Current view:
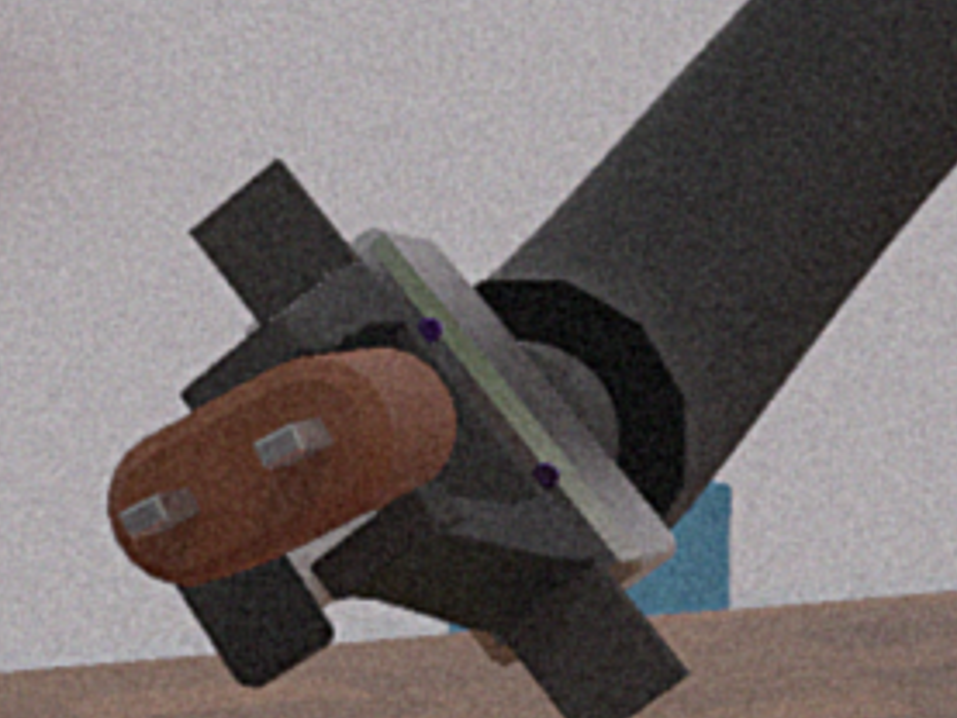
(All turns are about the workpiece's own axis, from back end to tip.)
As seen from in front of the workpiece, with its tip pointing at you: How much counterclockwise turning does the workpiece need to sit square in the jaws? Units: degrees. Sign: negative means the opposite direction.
11
